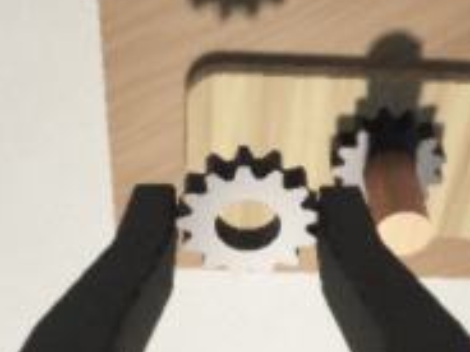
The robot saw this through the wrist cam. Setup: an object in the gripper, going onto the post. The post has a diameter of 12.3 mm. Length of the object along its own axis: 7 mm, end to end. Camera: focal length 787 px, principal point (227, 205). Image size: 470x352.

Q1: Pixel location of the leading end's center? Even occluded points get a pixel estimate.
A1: (247, 203)
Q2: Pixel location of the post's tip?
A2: (403, 234)
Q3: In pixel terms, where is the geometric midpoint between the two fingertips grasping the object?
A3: (246, 213)
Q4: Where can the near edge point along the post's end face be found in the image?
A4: (402, 212)
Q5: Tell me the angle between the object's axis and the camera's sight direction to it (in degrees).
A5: 37°
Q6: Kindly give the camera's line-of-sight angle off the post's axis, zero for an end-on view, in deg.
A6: 43°
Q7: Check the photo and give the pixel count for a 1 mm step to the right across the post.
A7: 4.7
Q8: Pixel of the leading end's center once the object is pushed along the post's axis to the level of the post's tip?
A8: (247, 177)
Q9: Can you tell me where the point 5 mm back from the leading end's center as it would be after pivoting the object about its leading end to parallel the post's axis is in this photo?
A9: (247, 220)
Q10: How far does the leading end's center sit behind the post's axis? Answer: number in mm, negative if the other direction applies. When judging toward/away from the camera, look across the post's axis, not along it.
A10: -20.6
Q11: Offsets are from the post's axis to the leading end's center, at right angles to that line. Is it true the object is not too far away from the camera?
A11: Yes
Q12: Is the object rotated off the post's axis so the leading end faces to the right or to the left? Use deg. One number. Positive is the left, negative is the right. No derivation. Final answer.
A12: +1
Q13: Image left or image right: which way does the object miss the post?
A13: Image left
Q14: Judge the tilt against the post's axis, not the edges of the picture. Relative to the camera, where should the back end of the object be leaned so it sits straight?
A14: Away from the camera
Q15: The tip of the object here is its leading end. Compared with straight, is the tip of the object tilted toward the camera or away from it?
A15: The tip is tilted 3° away from the camera.
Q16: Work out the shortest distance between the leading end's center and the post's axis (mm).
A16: 37.0 mm
